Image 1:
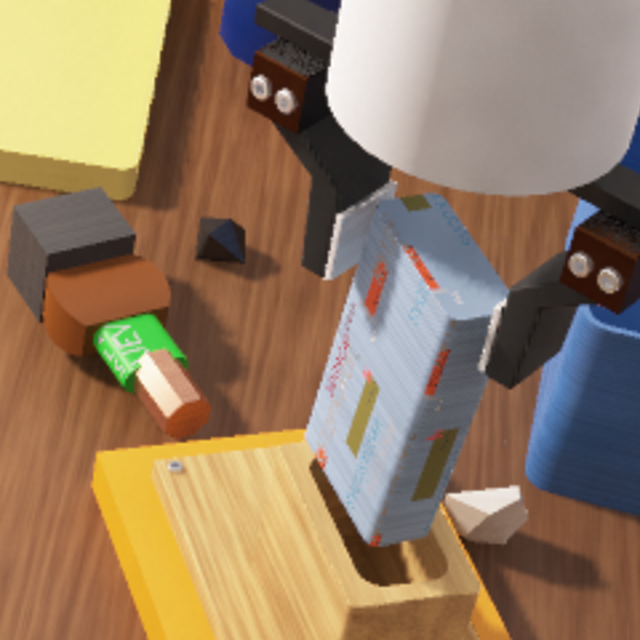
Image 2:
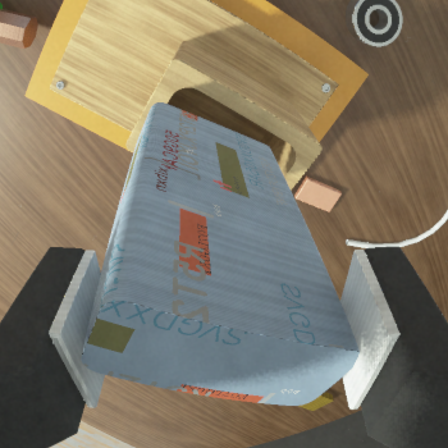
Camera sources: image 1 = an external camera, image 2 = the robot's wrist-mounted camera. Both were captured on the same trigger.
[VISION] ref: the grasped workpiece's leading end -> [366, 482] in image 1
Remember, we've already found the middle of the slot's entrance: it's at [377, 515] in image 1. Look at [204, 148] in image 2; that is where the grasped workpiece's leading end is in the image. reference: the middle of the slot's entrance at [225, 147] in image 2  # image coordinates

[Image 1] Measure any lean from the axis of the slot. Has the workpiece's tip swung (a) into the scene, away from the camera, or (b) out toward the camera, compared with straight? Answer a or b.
a
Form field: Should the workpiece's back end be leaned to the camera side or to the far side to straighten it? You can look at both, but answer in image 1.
The back end should be leaned 2° to the far side.
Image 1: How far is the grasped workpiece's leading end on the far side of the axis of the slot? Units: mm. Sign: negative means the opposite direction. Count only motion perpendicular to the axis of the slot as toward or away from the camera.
5
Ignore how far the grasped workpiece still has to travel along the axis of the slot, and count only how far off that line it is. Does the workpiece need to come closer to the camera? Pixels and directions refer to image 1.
Yes.
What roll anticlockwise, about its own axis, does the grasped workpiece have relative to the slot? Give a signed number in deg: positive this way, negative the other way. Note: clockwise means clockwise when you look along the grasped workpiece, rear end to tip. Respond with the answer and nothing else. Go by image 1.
6
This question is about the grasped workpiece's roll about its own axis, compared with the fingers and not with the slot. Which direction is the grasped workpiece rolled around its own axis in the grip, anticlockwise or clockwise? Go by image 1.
clockwise
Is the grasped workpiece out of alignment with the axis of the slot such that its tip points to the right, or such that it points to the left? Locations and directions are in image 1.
left
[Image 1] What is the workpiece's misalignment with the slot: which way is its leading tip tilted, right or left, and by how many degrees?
Left, 3 degrees
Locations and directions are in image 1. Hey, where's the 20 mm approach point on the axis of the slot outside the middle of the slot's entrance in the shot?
[391, 466]
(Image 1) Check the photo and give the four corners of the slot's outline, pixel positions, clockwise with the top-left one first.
[302, 456], [389, 446], [455, 577], [364, 589]
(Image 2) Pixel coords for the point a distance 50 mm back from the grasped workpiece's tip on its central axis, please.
[214, 234]
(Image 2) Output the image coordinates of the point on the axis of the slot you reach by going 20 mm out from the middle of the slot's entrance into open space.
[227, 171]
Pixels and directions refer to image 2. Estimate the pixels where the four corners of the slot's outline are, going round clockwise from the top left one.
[180, 80], [303, 152], [262, 204], [145, 142]
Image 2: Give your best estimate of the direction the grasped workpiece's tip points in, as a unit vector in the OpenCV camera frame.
[-0.05, -0.48, 0.87]
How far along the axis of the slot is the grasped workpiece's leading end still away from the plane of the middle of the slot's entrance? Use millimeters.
6 mm
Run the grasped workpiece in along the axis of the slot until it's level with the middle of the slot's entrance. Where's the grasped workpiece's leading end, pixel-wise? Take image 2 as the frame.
[205, 142]
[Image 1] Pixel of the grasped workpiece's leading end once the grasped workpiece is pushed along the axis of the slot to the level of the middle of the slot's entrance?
[361, 498]
